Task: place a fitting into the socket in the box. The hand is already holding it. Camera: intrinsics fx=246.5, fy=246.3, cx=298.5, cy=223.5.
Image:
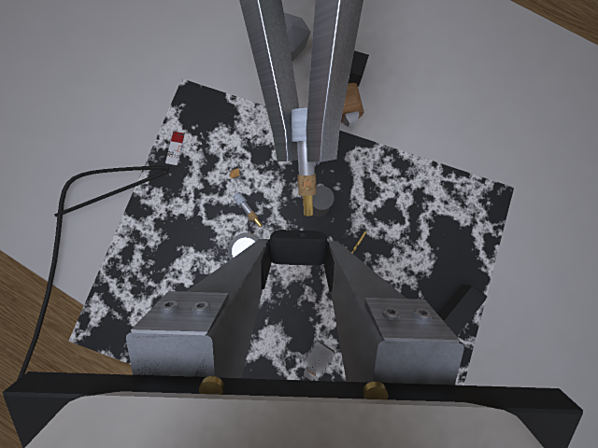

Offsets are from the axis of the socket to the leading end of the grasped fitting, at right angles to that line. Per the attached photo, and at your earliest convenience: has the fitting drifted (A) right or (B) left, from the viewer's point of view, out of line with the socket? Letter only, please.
A
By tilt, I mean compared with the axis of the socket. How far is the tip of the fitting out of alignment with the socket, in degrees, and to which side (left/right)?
5 degrees, right
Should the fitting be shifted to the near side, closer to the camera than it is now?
Yes
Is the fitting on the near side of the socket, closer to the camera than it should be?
No
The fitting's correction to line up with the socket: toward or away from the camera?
Toward
